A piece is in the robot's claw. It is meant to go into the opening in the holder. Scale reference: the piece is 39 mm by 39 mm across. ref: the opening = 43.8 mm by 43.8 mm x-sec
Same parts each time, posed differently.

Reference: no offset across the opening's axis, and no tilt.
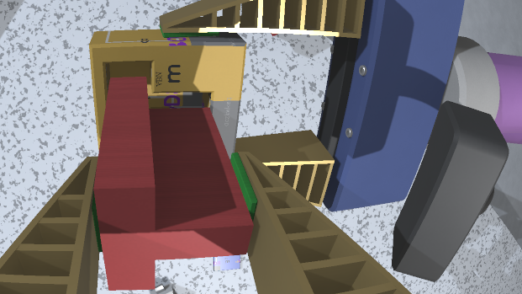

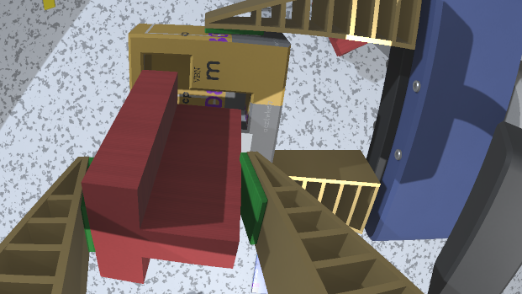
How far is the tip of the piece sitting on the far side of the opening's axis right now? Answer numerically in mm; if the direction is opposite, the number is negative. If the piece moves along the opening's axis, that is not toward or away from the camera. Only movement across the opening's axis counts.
2.2
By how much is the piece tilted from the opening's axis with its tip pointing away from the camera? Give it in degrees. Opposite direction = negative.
-5
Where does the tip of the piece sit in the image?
(191, 117)
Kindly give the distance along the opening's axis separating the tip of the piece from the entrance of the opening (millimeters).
4.1 mm

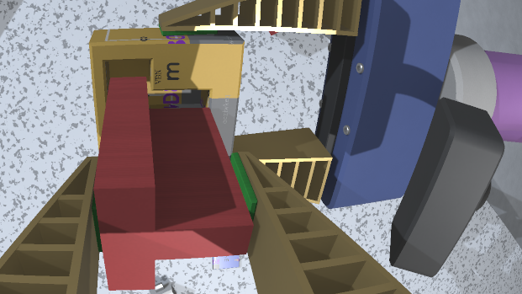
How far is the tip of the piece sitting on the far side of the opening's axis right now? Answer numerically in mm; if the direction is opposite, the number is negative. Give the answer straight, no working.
0.2
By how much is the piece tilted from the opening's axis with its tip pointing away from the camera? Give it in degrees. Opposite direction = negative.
0
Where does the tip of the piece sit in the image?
(161, 121)
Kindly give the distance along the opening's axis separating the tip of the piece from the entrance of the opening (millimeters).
10.9 mm
